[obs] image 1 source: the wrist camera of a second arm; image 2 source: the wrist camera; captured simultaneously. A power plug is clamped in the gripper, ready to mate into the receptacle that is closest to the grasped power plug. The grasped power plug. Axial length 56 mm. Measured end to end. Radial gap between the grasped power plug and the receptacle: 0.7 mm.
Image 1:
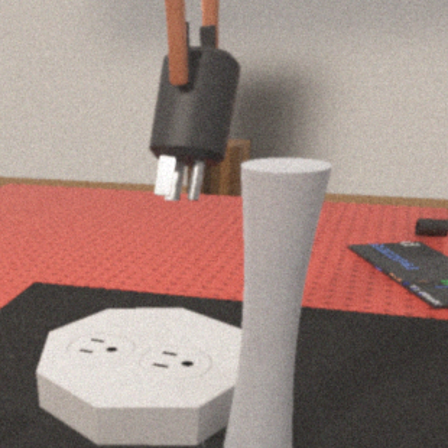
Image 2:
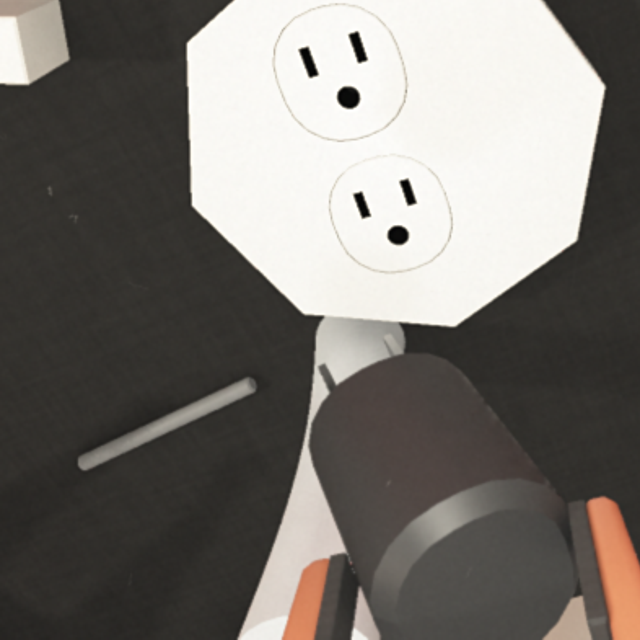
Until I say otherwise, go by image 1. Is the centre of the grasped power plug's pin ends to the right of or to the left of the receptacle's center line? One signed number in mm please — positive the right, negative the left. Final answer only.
0.2
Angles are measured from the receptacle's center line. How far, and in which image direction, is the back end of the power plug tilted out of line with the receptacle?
9° to the right
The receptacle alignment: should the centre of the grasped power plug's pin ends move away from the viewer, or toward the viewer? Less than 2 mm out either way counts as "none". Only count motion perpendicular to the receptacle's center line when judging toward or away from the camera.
none
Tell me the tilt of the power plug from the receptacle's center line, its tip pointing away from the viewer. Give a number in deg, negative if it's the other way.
-19
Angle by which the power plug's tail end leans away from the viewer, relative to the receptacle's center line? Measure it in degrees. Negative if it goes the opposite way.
19
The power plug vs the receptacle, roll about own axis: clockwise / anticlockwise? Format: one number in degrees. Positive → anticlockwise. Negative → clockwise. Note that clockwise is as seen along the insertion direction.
-1
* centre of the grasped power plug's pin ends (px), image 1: [179, 199]
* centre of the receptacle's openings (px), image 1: [175, 361]
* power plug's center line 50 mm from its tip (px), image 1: [200, 73]
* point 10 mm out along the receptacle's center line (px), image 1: [175, 342]
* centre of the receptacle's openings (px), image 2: [391, 216]
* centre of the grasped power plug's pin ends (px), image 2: [367, 384]
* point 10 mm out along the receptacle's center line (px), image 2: [389, 231]
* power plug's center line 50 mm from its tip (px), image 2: [471, 565]
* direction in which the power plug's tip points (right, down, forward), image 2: [-0.37, -0.34, 0.86]
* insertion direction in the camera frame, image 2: [-0.02, -0.44, 0.90]
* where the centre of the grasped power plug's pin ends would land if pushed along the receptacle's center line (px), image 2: [391, 216]
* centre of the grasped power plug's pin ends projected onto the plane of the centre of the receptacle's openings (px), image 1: [175, 361]
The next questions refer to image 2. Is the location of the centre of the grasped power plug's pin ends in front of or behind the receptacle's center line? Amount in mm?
behind, 0.2 mm
